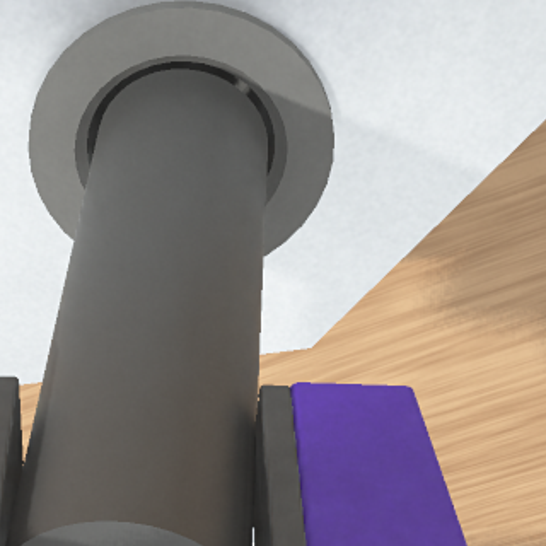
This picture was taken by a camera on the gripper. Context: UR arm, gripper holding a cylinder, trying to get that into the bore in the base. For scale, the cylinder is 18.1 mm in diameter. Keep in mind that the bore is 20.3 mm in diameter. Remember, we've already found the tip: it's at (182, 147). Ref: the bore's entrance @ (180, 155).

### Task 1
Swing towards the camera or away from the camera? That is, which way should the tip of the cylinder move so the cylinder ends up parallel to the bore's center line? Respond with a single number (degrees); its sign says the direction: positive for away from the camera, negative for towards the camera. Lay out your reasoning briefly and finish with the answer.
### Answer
If it were straight, the cylinder would be seen about 30° from end-on
It's seen about 32° from end-on
Its rear end leans 32 - 30 = 2° away from the camera, so its tip points towards the camera
Answer: 2
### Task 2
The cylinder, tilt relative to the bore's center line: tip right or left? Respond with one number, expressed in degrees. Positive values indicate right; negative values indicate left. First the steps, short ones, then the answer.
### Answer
Tip at (182, 147)
50 mm back along its center line: (136, 495)
If it were straight, that would be at (184, 485)
The difference has a component of 48.0 px left
At about 13.02 px/mm, that's 48.0 / 13.02 = 3.7 mm
Its rear end leans asin(3.7 / 50) = 4° that way, so its tip points right
Answer: 4
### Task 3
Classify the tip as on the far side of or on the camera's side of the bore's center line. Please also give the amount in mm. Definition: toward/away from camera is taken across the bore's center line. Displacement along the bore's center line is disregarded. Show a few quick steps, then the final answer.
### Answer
Tip at (182, 147), bore at (180, 155)
Gap along the axis ≈ 0.8 mm
Pushed straight in, it lands at (182, 143)
Its miss has a component of 11.9 px towards the camera
Scale that way ≈ 8.3 px/mm
Offset = 11.9 / 8.3 = 1.4 mm
Answer: camera's side, 1.4 mm
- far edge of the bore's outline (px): (181, 234)
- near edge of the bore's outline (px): (180, 67)
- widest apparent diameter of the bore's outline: 189 px
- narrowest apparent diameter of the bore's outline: 166 px
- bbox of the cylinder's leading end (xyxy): [98, 69, 267, 217]
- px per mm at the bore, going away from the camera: 8.2
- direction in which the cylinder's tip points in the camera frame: [0.10, -0.70, 0.70]
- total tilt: 4°
